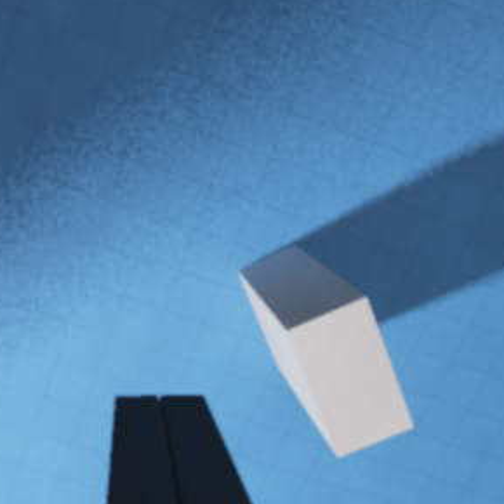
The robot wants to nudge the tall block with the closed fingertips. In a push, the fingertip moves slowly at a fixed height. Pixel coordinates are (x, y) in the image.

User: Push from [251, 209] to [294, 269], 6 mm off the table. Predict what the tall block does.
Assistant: It slides, and turns clockwise by about 25° (seen from above).
